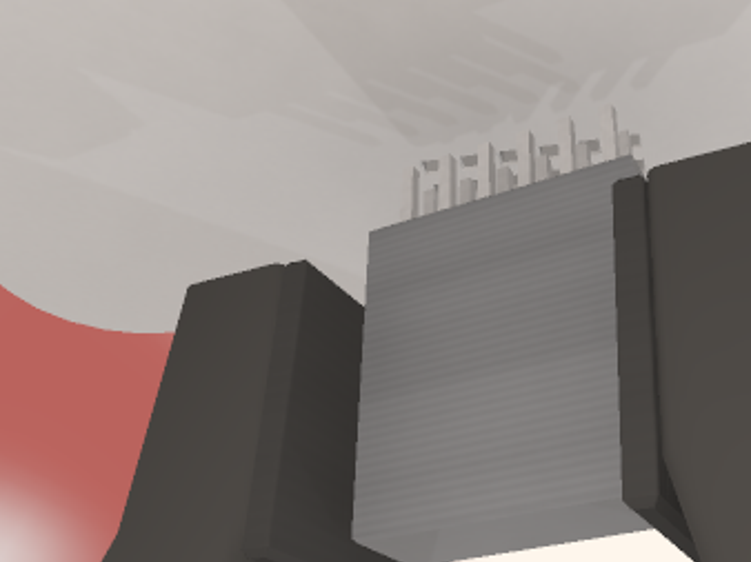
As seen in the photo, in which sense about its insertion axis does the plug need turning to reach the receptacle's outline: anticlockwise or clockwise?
clockwise

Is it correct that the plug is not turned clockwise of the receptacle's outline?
Yes

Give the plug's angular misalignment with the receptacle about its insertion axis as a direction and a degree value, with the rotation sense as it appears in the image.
anticlockwise 13 deg

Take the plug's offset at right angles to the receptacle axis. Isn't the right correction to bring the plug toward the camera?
No

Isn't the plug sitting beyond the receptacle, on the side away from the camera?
No

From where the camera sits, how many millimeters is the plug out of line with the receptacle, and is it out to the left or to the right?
1.6 mm, to the left

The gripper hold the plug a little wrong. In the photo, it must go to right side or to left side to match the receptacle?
Right side

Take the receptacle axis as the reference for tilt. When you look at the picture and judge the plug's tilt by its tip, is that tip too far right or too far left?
The tip is too far left.
